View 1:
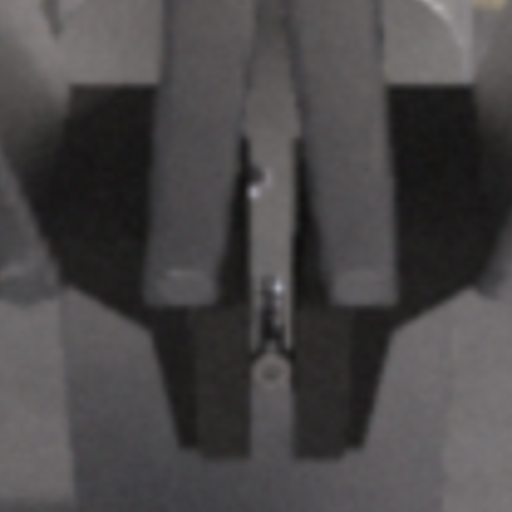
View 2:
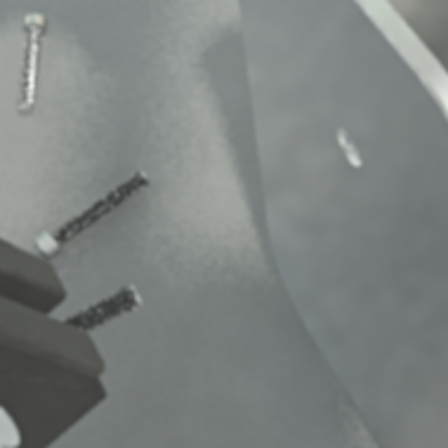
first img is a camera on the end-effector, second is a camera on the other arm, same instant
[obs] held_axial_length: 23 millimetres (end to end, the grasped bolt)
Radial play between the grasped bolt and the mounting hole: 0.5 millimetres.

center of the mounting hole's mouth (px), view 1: (251, 178)
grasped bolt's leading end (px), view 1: (271, 285)
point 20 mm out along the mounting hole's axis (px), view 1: (249, 234)
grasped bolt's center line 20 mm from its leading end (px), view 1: (271, 360)
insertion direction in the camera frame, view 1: [0.00, -0.56, 0.83]
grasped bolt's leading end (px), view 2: (136, 295)
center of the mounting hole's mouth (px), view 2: (348, 146)
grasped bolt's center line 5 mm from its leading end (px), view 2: (95, 316)
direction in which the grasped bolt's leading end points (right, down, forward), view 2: [0.86, -0.41, 0.29]
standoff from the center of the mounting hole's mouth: 29.3 mm
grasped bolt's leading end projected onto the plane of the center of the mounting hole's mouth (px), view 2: (361, 177)
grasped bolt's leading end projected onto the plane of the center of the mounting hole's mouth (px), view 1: (271, 197)
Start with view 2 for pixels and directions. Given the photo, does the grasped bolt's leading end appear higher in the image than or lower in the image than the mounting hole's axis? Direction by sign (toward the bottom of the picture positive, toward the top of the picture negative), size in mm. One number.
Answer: 3.8
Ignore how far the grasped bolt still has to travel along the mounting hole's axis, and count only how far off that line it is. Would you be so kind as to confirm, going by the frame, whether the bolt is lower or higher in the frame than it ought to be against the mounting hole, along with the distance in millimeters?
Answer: Lower, 3.8 mm
